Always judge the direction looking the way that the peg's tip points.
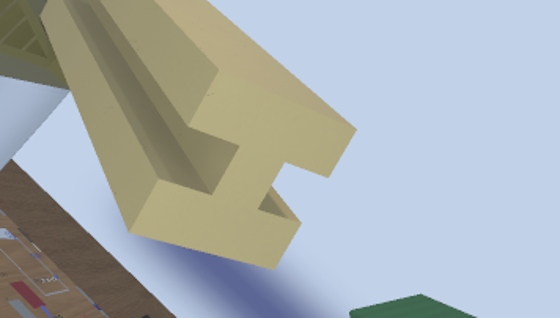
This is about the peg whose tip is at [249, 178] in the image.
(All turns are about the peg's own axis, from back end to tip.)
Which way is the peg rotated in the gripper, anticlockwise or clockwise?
clockwise
